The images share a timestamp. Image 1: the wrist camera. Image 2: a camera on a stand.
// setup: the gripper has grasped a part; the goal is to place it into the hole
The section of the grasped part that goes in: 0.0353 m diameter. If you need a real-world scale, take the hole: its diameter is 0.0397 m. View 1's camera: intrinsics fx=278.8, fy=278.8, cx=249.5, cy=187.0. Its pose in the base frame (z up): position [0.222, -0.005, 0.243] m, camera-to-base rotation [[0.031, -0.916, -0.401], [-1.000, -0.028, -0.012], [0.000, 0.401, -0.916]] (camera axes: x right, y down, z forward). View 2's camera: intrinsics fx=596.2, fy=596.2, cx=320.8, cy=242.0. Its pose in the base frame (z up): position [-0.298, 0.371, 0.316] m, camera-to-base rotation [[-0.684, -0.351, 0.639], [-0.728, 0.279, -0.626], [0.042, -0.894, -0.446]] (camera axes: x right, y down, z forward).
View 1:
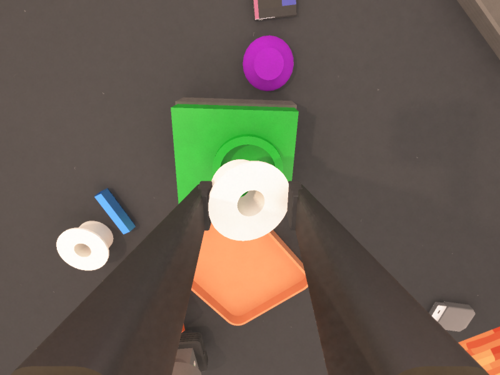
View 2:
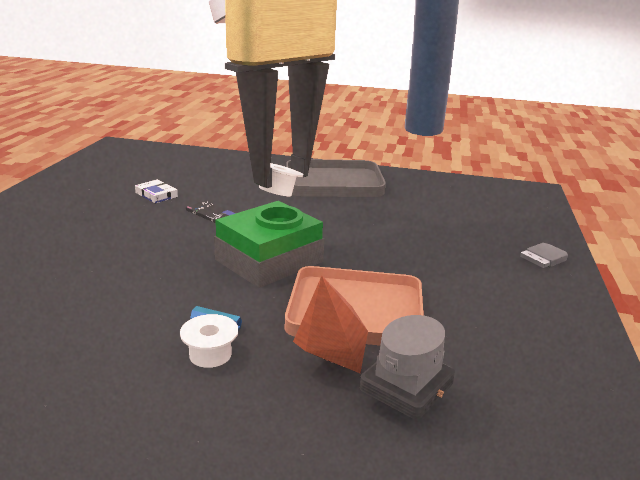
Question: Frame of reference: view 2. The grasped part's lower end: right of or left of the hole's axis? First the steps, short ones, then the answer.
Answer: Leading end at (275, 191), hole at (279, 214)
Gap along the axis ≈ 27.7 mm
Pushed straight in, it lands at (274, 215)
Its miss has a component of 4.3 px left
Scale that way ≈ 0.94 px/mm
Offset = 4.3 / 0.94 = 4.6 mm
So: Left

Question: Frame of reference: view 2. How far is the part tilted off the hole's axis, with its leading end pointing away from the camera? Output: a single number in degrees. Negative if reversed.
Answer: -13

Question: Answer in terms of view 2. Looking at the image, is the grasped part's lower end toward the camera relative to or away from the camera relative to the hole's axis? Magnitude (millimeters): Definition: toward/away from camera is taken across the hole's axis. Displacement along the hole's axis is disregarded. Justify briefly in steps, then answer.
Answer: View 2: leading end at (275, 191), hole at (279, 214)
View 1: leading end at (238, 186), hole at (247, 171)
Let g be the gap along the axis, d the offset away from view 2's camera, and s the offset to the right in view 2
s ≈ -4.5 mm
In view 2 it looks 23.9 mm out along the axis: 0.91 g + 0.41 d = 23.9
In view 1 it looks 9.4 mm out along the axis: 0.35 g - 0.72 d + 0.6 s = 9.4
Solving: g = 27.8 mm, d = -3.3 mm
So: Toward, 3.3 mm

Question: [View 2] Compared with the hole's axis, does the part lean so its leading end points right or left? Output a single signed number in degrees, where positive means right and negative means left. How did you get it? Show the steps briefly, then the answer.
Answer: Leading end at (275, 191)
20 mm back along its center line: (280, 172)
If it were straight, that would be at (275, 173)
The difference has a component of 4.7 px right
At about 0.97 px/mm, that's 4.7 / 0.97 = 4.8 mm
Its tail end leans asin(4.8 / 20) = 14° that way, so its leading end points left
So: -14
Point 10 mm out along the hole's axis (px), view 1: (247, 176)
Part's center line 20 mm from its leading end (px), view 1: (248, 199)
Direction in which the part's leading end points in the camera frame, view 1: [-0.32, -0.38, 0.87]
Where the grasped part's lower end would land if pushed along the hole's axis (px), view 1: (239, 171)
